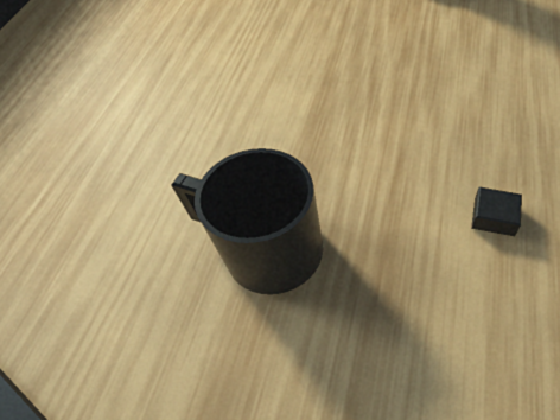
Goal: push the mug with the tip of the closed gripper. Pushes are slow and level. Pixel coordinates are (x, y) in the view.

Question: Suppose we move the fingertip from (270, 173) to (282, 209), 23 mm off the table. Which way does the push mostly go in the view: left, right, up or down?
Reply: down

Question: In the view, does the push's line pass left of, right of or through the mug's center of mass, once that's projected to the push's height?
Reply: Right of it

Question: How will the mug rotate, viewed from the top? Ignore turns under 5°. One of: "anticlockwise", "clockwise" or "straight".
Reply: clockwise
